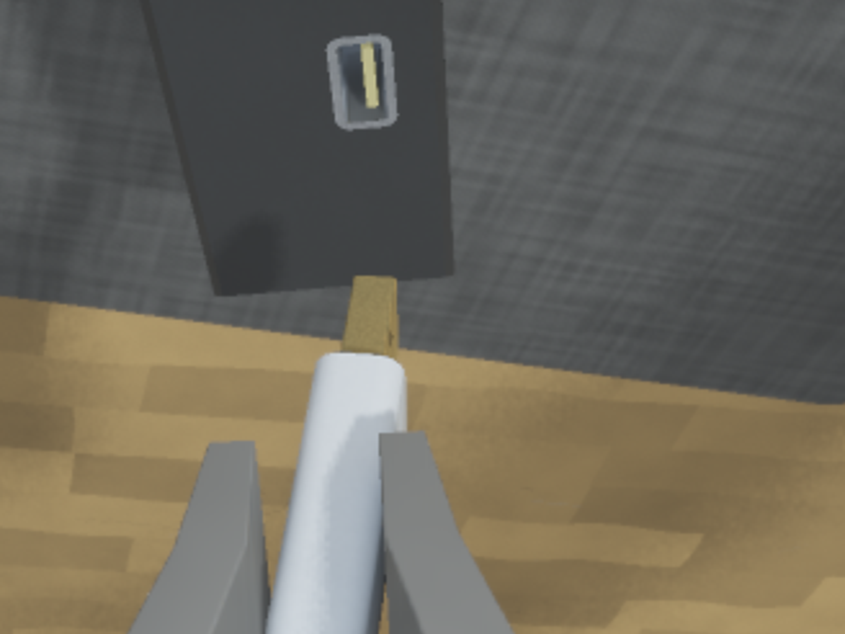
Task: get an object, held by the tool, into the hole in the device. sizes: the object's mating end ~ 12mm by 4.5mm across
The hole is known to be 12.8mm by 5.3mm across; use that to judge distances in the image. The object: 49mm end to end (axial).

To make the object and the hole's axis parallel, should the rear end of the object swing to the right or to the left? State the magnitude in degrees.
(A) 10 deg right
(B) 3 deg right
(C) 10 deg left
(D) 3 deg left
A
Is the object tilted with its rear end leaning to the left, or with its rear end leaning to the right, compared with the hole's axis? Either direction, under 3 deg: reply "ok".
Left
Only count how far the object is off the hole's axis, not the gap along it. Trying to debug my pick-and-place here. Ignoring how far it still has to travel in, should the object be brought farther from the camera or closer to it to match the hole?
Closer
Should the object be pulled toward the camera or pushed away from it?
pulled
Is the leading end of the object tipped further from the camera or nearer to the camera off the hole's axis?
Further
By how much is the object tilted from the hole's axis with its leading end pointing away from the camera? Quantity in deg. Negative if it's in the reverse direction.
5
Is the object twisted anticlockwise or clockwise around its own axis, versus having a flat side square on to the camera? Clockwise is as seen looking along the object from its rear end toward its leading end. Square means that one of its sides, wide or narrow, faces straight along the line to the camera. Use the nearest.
Anticlockwise
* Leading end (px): (376, 312)
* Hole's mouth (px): (362, 83)
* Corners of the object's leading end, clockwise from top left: (354, 273), (396, 276), (398, 350), (358, 347)
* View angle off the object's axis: 49 deg
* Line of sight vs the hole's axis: 45 deg
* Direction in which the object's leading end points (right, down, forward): [0.14, -0.79, 0.59]
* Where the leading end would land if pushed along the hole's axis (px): (361, 88)
